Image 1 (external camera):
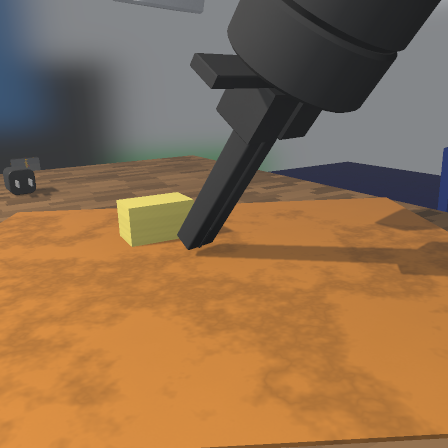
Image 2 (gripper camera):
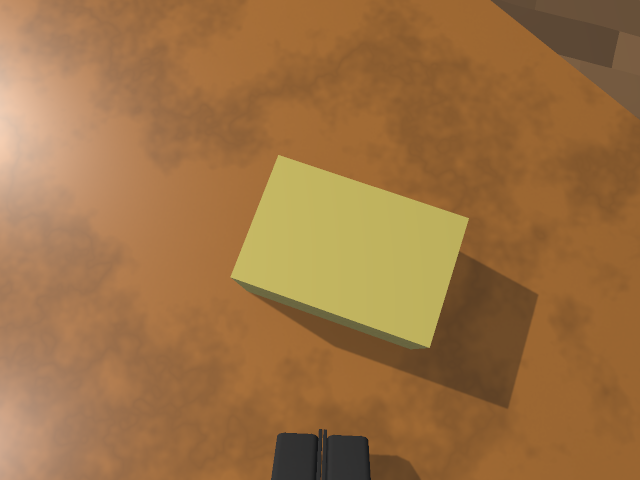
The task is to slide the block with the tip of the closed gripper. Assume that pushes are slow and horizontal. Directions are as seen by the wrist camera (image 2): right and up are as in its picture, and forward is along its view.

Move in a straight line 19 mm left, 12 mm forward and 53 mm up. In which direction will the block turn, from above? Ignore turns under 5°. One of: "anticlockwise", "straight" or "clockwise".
clockwise

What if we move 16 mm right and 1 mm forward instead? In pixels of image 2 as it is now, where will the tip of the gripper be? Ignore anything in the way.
(391, 447)
